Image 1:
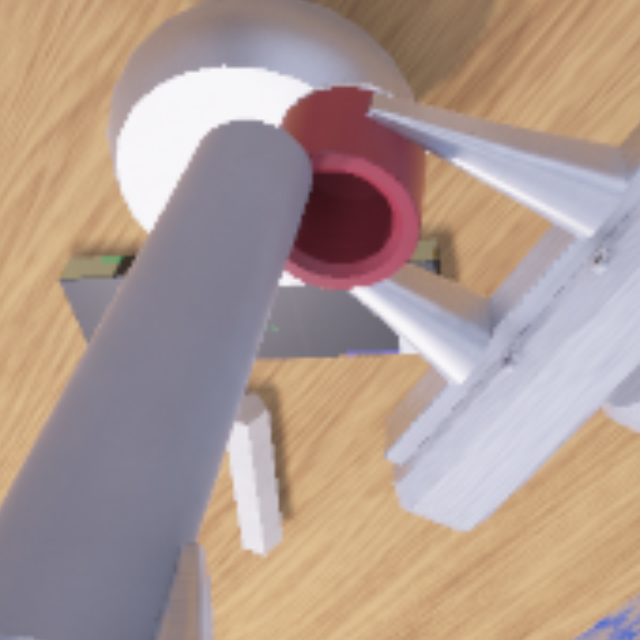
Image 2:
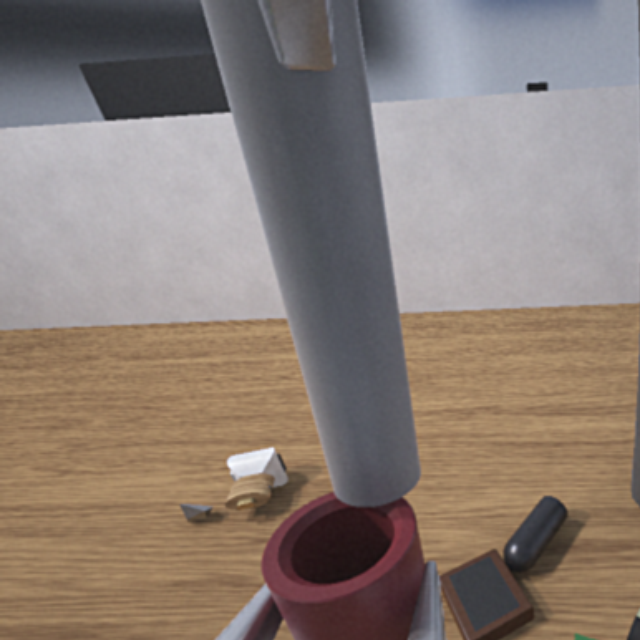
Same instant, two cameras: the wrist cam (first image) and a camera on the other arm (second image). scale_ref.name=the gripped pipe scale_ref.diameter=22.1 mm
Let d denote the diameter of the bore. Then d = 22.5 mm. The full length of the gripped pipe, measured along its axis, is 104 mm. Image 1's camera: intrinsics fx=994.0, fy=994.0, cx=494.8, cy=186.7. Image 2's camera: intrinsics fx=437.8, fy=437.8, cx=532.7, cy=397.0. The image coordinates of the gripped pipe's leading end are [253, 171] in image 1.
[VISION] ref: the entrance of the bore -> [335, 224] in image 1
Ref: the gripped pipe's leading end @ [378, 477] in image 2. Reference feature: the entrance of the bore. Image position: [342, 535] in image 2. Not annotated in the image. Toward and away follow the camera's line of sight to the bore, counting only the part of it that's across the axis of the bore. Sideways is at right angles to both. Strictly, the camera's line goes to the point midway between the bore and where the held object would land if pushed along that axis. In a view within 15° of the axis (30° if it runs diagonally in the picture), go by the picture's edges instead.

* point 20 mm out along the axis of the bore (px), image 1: [320, 290]
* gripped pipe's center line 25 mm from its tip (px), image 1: [220, 248]
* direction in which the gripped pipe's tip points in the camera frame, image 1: [0.01, -0.52, 0.85]
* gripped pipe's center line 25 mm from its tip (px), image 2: [361, 394]
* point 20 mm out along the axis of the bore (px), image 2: [319, 468]
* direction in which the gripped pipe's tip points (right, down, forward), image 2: [-0.02, 0.87, 0.50]
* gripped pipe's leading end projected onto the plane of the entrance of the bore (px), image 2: [378, 479]
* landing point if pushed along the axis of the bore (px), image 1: [253, 169]
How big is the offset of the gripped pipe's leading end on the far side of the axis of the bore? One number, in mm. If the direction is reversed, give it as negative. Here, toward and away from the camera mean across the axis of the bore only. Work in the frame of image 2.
+15.3
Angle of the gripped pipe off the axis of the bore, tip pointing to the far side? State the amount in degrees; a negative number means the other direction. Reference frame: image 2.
-0.8
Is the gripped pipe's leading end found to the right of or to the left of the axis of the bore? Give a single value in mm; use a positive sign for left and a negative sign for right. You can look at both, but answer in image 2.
-11.3
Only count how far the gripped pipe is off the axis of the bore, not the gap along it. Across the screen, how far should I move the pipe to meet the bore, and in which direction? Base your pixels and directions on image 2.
11.3 mm to the left
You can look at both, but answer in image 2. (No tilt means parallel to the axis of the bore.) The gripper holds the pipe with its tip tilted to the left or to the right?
The tip is tilted to the left.
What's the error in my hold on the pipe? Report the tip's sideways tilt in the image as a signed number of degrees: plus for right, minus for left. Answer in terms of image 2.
-1.9°
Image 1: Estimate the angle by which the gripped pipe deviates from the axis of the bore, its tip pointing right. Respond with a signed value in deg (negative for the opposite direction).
+1.3
